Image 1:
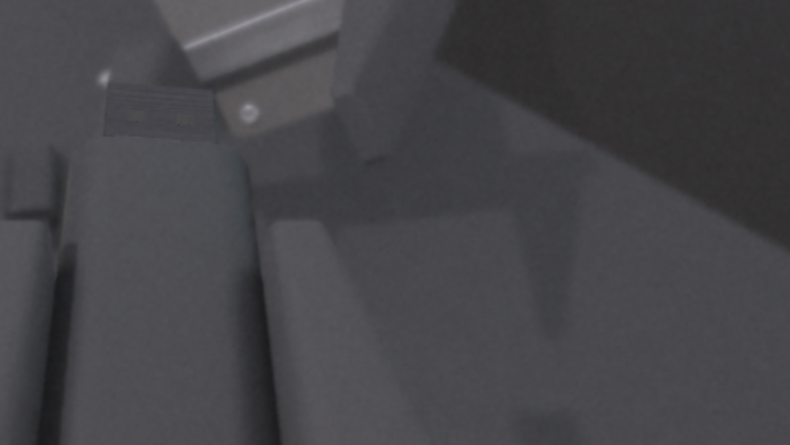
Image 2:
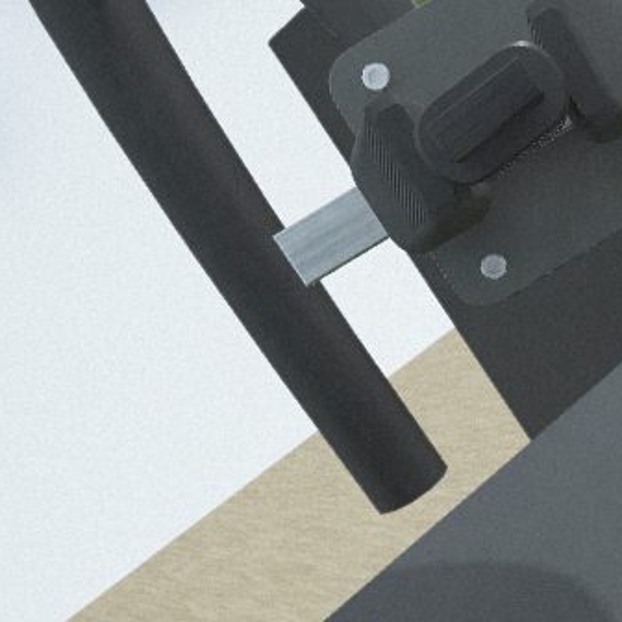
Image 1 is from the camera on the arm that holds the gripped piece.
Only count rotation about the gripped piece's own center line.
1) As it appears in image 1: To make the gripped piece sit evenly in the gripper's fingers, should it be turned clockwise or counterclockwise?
Counterclockwise
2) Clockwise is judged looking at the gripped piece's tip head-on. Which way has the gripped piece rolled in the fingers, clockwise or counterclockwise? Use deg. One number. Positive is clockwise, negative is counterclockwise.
-6
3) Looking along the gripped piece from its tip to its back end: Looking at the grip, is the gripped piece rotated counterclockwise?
Yes
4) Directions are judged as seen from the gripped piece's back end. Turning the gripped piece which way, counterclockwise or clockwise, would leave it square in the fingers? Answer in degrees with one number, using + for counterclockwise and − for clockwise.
6
